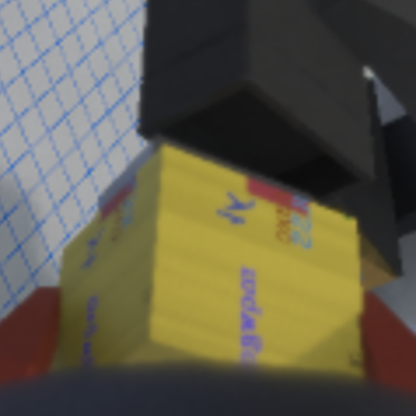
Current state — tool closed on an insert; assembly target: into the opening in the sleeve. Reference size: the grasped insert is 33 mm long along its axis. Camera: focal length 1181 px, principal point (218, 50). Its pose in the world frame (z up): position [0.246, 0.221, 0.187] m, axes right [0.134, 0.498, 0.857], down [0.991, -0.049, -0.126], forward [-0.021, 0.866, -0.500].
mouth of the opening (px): (258, 158)
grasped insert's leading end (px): (208, 192)
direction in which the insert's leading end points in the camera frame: [0.02, -0.73, 0.68]
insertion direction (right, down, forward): [0.01, -0.76, 0.65]
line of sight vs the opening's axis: 54°
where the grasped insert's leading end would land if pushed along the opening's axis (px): (208, 180)
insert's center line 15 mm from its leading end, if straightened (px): (206, 291)
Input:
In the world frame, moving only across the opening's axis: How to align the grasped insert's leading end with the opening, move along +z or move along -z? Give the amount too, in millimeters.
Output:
8 mm +z
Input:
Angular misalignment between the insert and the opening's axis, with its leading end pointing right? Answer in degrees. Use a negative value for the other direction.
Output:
1
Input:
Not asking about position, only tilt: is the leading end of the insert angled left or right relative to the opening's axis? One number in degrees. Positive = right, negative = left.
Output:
1
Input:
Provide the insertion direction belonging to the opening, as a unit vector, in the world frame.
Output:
[-0.76, 0.61, -0.22]
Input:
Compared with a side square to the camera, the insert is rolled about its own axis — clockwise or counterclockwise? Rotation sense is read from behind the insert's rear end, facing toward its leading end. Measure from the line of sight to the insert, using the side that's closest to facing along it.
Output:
clockwise
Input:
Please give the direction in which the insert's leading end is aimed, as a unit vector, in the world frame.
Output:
[-0.74, 0.64, -0.23]
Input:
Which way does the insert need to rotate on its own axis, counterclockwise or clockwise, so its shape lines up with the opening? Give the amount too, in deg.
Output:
19° clockwise
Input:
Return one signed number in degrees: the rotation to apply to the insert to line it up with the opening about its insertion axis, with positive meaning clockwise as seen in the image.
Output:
19
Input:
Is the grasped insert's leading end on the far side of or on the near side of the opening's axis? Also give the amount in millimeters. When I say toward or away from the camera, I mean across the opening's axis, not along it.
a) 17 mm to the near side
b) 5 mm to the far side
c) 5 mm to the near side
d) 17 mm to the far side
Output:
b
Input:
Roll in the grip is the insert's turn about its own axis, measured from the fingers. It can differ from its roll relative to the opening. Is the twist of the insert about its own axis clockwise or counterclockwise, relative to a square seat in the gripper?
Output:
clockwise
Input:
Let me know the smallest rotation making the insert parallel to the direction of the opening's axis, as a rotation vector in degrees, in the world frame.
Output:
[0, 0, 2]
